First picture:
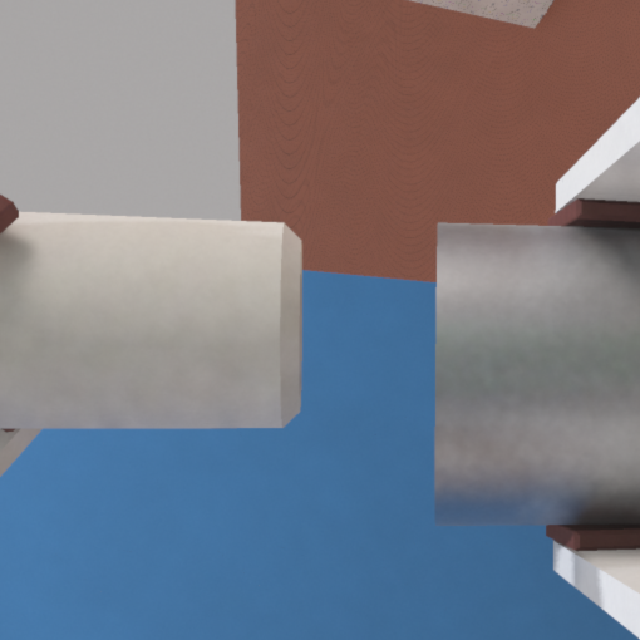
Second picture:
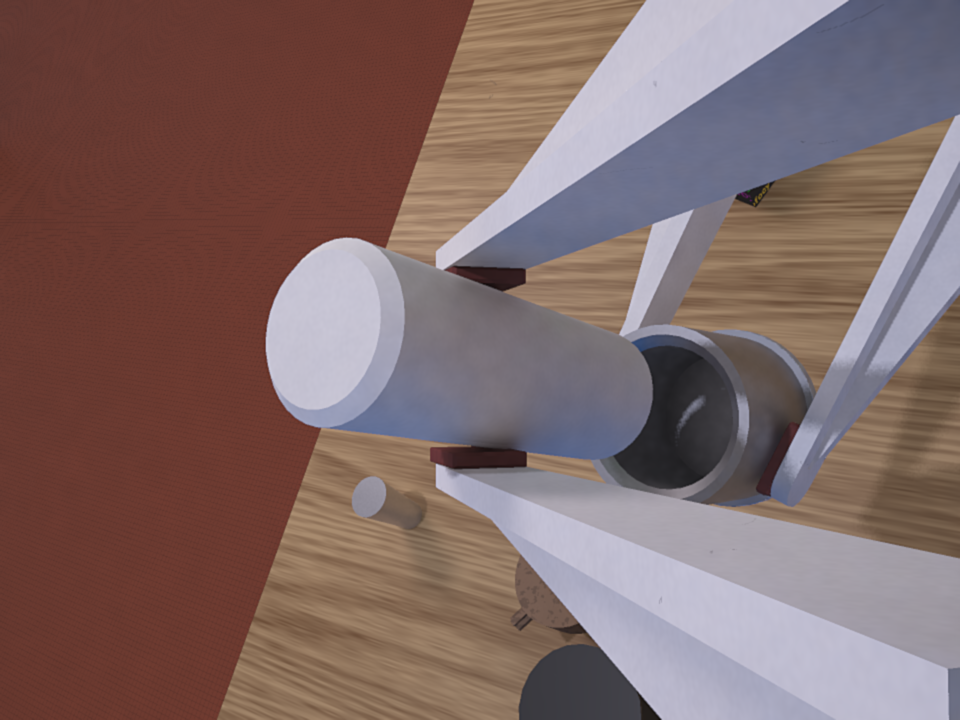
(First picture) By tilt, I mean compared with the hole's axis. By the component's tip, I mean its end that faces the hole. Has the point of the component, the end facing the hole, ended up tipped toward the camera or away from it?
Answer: Away from it
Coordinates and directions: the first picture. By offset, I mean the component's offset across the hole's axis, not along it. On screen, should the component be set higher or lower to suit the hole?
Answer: lower
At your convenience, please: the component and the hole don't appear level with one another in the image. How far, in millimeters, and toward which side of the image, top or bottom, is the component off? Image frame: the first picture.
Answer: Toward the top, 5 mm
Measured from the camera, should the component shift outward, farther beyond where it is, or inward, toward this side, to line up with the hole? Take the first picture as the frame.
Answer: Outward
